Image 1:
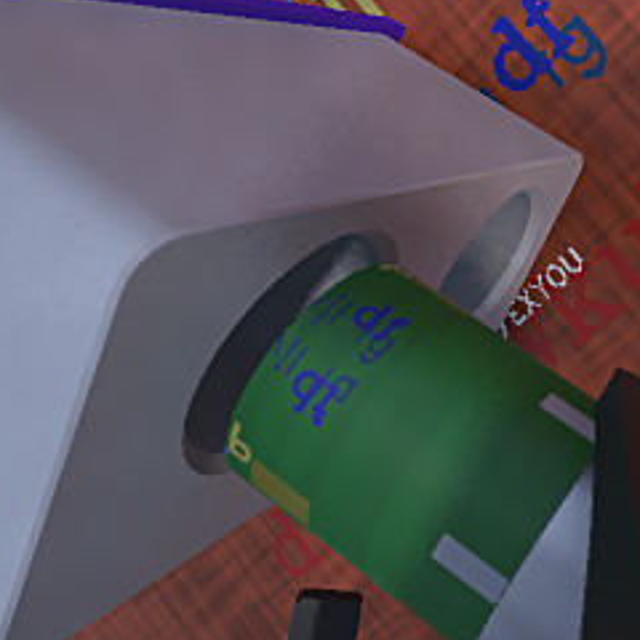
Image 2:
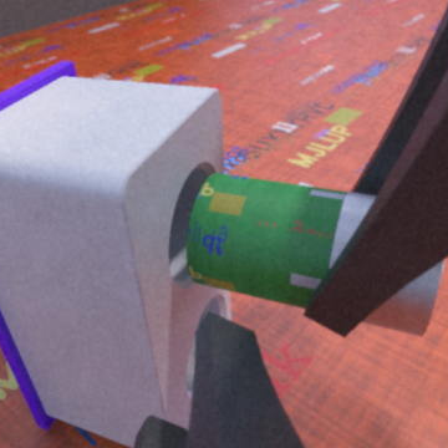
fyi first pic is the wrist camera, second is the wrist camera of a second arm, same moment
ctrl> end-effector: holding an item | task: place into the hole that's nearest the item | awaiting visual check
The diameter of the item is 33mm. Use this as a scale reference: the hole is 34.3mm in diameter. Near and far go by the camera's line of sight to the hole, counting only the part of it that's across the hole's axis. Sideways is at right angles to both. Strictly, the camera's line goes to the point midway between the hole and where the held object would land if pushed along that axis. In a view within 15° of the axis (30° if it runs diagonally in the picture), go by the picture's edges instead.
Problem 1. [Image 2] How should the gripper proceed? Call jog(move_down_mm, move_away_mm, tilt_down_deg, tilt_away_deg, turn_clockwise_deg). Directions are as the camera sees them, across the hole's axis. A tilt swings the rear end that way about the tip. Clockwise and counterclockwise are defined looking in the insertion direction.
jog(0.0, 0.0, 0, 0, 0)
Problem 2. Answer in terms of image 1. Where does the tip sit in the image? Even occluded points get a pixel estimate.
(323, 366)
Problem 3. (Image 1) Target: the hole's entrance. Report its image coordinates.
(303, 352)
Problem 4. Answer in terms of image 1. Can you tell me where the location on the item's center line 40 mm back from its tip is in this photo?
(572, 548)
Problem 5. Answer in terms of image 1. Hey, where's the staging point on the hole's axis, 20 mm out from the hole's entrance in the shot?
(420, 438)
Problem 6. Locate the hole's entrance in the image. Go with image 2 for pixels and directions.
(197, 226)
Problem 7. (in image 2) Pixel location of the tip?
(208, 228)
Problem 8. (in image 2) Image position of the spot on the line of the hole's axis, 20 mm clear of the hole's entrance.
(262, 238)
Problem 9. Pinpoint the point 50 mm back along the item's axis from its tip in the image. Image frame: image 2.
(387, 262)
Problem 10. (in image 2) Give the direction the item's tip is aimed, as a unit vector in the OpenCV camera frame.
[-0.92, -0.17, 0.35]
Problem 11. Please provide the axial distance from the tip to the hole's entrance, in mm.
3.5 mm
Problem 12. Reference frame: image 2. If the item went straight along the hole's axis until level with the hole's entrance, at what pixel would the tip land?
(197, 226)
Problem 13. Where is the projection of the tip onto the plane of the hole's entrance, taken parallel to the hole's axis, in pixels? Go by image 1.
(303, 352)
